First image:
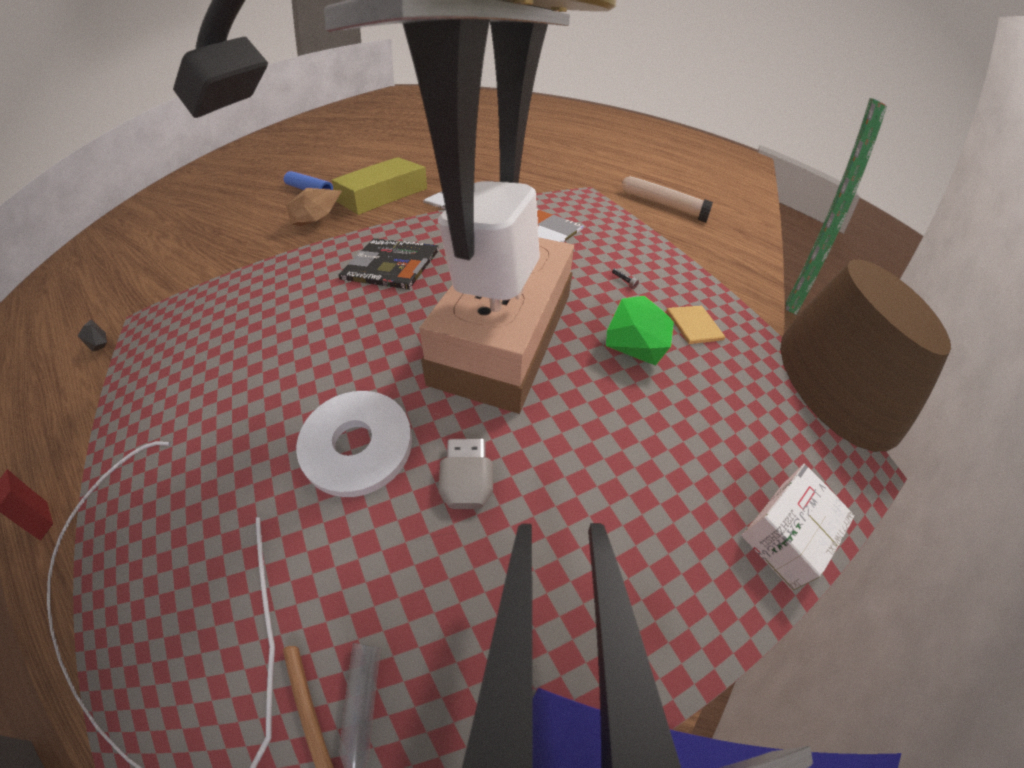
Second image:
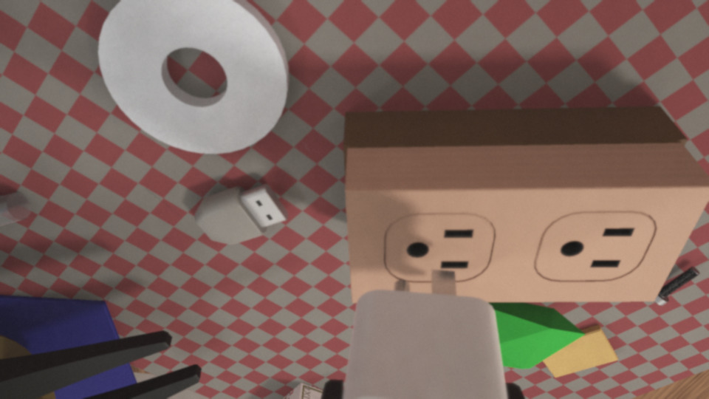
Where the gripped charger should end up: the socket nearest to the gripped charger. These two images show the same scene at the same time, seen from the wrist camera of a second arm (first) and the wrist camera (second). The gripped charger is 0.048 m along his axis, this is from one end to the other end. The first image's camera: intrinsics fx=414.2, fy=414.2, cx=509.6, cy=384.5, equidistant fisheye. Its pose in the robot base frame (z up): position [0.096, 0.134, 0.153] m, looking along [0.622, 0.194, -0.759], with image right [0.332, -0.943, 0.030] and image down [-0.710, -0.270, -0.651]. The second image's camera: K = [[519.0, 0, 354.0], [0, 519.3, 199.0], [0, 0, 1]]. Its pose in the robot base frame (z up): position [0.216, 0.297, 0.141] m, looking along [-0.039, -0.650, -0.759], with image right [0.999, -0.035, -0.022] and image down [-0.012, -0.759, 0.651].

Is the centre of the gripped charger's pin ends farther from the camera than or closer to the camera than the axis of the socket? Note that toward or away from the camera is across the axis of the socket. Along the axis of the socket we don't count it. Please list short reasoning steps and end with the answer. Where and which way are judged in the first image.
The first image: tip at (501, 300), socket at (489, 303)
The second image: tip at (422, 286), socket at (438, 249)
Let g be the gap along the axis, d the offset away from the first image's camera, and s the offset to the right in the first image
s ≈ 5.4 mm
In the first image it looks 1.2 mm out along the axis: 0.79 g + 0.62 d - 0.01 s = 1.2
In the second image it looks -5.8 mm across the axis (right is positive): 0.98 d + 0.19 s = -5.8
Solving: g = 7.1 mm, d = -7.0 mm
Final answer: Closer
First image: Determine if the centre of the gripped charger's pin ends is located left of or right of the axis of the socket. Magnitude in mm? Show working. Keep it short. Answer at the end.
Tip at (501, 300), socket at (489, 303)
Gap along the axis ≈ 7.1 mm
Pushed straight in, it lands at (501, 313)
Its miss has a component of 12.0 px right
Scale that way ≈ 2.25 px/mm
Offset = 12.0 / 2.25 = 5.3 mm
Final answer: 5.3 mm right
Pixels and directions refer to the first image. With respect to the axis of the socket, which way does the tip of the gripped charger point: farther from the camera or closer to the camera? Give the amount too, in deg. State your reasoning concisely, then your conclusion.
If it were straight, the gripped charger would be seen about 52° from end-on
It's seen about 50° from end-on
Its back end leans 52 - 50 = 2° closer to the camera, so its tip points farther from the camera
Final answer: 2° farther
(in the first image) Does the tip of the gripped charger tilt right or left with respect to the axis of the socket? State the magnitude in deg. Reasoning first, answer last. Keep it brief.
Tip at (501, 300)
30 mm back along its center line: (493, 241)
If it were straight, that would be at (502, 239)
The difference has a component of 9.5 px left
At about 2.63 px/mm, that's 9.5 / 2.63 = 3.6 mm
Its back end leans asin(3.6 / 30) = 7° that way, so its tip points right
Final answer: 7° right
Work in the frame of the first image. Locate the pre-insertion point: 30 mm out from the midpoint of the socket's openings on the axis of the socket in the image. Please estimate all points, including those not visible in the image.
(489, 245)
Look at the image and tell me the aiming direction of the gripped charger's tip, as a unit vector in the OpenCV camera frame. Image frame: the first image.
[0.09, 0.61, 0.79]
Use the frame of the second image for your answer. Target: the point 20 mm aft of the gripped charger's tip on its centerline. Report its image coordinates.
(422, 342)
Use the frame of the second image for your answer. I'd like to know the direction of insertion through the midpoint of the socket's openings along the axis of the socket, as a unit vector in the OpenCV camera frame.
[0.02, -0.65, 0.76]
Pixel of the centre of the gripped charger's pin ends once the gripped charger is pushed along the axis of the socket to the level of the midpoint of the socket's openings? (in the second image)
(420, 267)
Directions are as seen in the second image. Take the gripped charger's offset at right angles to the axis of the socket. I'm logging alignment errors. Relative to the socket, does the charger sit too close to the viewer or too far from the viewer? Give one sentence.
It sits too far from the viewer.
